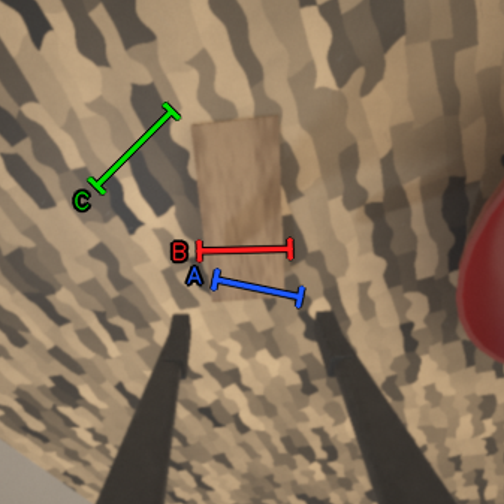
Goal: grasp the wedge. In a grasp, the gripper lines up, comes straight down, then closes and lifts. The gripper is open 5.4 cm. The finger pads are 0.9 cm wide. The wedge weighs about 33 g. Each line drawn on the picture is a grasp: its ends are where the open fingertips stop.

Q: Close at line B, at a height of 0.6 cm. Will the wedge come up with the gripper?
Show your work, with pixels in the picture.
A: Open fingertips: [199, 251] and [290, 248]
Way in: clear.
The fingers overlap it by 1.3 cm from their tips.
Width at the pads: 4.3 cm
Once gripped, the pads press on it head-on.
Weight: about 33 g
Center of mass: [242, 234], 1.1 cm horizontally from the middle of where it's gripped
The pads can hold that.
Answer: Yes
